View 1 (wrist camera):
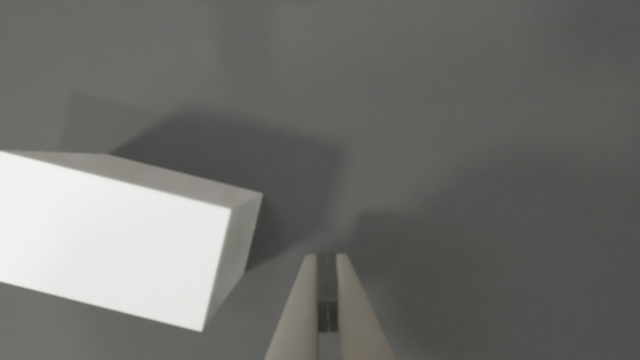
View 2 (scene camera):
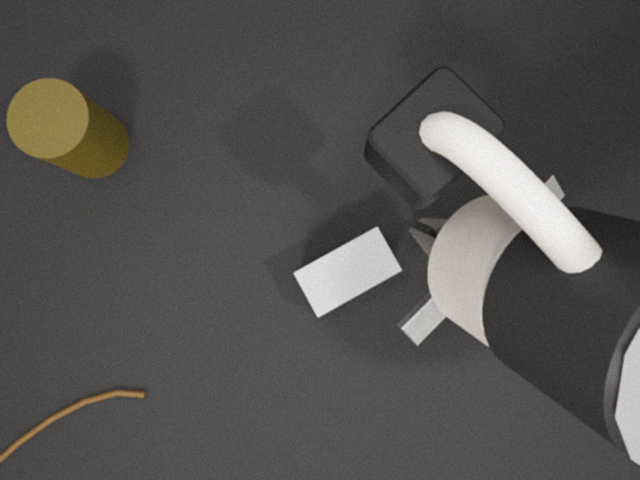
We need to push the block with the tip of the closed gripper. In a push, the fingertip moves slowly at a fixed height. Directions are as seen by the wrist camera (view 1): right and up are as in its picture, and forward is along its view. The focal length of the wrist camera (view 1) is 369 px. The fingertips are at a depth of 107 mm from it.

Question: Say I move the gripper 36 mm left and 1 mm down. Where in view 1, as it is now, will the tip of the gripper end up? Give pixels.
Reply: [203, 270]

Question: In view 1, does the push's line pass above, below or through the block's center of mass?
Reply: Below it

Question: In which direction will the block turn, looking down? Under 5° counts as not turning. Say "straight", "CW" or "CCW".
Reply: CW
